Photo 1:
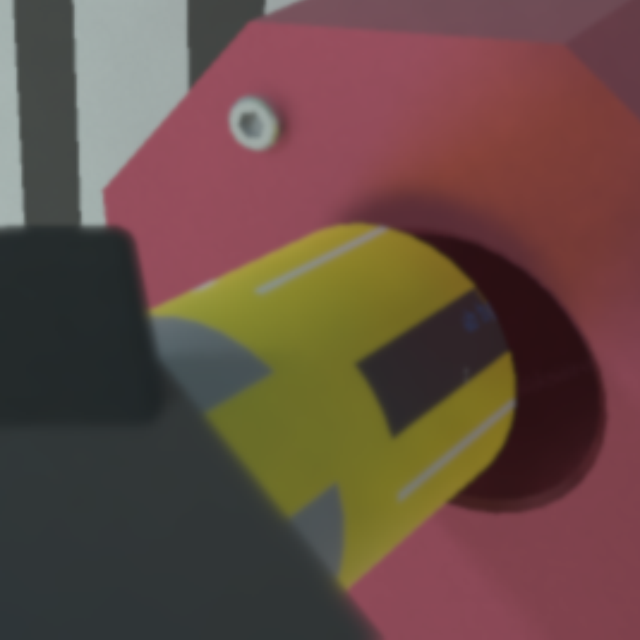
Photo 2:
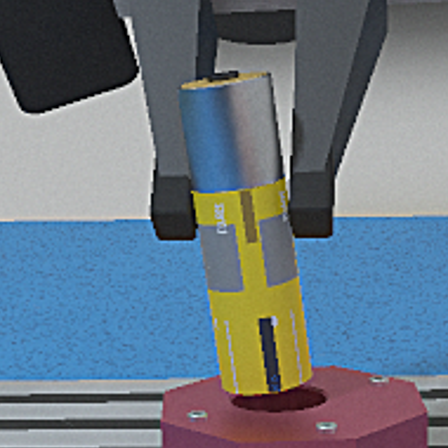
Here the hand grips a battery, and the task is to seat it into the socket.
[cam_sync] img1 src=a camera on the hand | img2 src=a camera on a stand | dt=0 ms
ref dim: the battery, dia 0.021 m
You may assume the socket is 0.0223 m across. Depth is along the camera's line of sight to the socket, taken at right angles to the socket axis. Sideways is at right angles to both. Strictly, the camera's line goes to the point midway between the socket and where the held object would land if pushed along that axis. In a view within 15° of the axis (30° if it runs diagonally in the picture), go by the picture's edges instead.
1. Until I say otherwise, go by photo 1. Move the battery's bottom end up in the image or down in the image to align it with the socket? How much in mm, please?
4.1 mm down
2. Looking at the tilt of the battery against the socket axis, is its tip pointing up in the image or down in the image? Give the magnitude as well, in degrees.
5° down
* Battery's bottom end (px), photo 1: (380, 356)
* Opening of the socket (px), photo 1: (446, 371)
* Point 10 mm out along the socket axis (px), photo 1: (387, 429)
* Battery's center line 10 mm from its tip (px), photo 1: (312, 400)
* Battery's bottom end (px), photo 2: (267, 381)
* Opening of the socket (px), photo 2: (278, 397)
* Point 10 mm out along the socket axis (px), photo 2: (277, 356)
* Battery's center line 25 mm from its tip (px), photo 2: (252, 277)
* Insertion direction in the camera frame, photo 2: [0.05, 0.97, 0.25]
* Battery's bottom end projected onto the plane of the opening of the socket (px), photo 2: (267, 401)
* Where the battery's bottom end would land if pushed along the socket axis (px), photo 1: (408, 331)
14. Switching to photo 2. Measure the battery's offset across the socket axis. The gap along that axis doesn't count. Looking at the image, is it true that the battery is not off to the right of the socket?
Yes
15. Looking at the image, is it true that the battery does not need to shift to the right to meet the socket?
No
